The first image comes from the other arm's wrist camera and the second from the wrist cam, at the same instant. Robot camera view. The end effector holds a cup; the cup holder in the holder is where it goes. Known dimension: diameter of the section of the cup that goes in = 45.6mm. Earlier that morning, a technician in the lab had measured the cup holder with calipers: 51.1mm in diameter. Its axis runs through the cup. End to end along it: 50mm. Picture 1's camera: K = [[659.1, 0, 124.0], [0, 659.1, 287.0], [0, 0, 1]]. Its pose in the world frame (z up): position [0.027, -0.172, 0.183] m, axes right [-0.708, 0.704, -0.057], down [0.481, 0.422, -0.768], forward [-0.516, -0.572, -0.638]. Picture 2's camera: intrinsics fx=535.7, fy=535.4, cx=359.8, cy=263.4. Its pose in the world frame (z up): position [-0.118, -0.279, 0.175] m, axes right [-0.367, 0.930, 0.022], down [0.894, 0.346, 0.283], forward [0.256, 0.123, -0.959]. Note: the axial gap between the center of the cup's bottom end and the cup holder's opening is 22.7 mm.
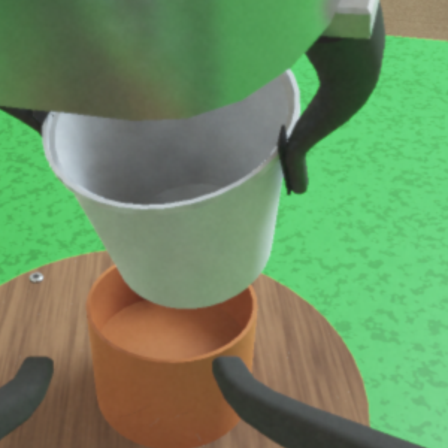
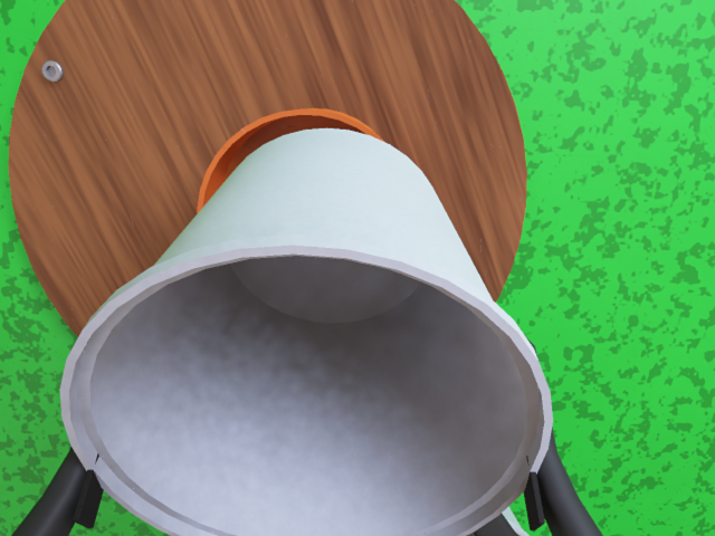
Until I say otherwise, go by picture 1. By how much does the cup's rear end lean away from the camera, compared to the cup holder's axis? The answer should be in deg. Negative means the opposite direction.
-16

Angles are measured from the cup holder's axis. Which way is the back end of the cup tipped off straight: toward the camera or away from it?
The back end is tipped toward the camera.

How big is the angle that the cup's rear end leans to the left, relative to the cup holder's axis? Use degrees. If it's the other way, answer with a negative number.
7

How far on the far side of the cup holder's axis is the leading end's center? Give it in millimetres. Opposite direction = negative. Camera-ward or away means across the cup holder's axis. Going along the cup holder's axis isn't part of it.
-0.2

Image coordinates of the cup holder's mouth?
[170, 300]

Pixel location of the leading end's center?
[192, 242]

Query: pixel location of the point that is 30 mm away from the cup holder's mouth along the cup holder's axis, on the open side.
[169, 221]

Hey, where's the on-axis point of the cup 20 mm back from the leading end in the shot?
[183, 196]

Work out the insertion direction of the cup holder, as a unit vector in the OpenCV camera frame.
[0.06, 0.77, 0.64]

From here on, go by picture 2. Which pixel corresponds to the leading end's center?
[330, 237]

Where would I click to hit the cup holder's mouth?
[308, 223]

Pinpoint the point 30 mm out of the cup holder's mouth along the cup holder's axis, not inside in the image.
[296, 256]

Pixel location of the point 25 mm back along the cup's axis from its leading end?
[322, 317]

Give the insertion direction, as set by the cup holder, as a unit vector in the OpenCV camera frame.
[-0.02, -0.28, 0.96]

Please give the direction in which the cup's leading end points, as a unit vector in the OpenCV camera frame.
[0.01, -0.56, 0.83]

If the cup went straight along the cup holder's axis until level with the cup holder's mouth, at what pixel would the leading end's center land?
[333, 215]

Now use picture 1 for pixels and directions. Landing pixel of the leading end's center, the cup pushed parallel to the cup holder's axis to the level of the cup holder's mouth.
[191, 301]
